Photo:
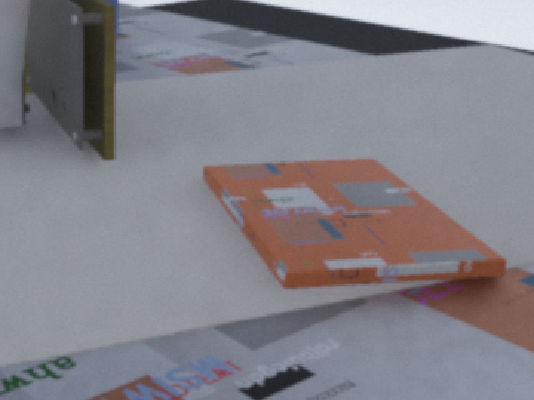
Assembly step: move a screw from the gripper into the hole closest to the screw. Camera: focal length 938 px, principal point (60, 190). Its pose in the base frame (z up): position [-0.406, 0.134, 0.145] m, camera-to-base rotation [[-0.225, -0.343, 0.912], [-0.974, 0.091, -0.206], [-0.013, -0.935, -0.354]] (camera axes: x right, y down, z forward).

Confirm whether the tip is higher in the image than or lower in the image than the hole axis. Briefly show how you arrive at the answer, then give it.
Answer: Tip at (29, 108), hole at (54, 96)
Gap along the axis ≈ 13.4 mm
Pushed straight in, it lands at (54, 106)
Its miss has a component of 9.8 px toward the bottom of the picture
Scale that way ≈ 1.92 px/mm
Offset = 9.8 / 1.92 = 5.1 mm
Answer: Lower

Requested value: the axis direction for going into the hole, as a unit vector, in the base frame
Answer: [0.00, -1.00, 0.00]

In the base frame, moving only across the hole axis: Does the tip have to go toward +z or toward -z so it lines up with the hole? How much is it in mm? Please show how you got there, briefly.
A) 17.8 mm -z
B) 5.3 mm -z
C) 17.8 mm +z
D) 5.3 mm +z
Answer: Move toward the bottom of the picture ≈ -5.1 mm, along [-0.27, 0.00, -0.96]
Move further from the camera ≈ -1.5 mm, along [0.96, 0.00, -0.27]
z: -5.1 × -0.96 + -1.5 × -0.27 = 5.3 mm
Answer: D

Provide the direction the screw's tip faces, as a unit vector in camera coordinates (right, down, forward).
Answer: [0.97, -0.13, 0.23]

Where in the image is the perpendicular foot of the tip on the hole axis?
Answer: (28, 98)
